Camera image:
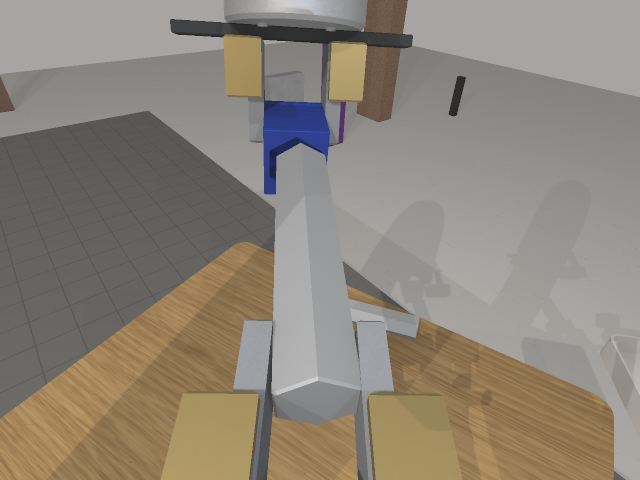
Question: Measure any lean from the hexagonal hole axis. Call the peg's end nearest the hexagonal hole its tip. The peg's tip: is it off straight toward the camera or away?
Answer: Toward, by 3°.

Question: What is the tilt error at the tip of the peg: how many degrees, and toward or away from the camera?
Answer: 3° toward the camera

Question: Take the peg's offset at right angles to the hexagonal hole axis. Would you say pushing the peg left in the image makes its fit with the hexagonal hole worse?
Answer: No

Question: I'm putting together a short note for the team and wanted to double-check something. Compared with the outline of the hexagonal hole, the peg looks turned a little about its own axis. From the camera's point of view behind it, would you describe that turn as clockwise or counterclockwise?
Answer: Counterclockwise

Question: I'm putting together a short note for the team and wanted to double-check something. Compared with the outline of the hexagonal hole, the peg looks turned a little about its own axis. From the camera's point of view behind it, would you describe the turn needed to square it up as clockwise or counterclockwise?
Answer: Clockwise

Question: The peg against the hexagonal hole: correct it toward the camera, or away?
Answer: away
